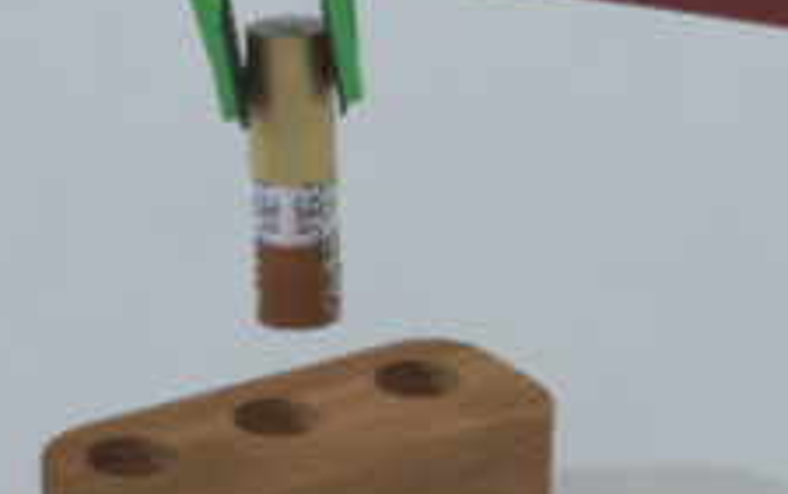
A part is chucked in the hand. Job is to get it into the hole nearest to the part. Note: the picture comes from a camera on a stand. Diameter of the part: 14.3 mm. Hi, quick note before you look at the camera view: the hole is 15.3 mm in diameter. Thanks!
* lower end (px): (299, 318)
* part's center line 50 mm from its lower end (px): (288, 25)
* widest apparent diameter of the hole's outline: 91 px
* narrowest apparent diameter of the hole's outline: 39 px
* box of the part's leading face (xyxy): [256, 305, 342, 332]
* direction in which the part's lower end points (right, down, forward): [0.05, 0.94, 0.32]
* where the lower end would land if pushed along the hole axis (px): (297, 412)

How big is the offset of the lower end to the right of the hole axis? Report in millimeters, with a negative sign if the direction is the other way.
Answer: 3.4

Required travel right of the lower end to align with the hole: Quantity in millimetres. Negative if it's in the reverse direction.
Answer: -3.4

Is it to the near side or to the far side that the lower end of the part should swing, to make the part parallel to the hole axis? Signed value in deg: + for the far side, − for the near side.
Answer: 5

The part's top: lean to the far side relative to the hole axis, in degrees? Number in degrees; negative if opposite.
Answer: 5

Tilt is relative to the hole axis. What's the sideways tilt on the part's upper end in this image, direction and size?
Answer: Left, 3°
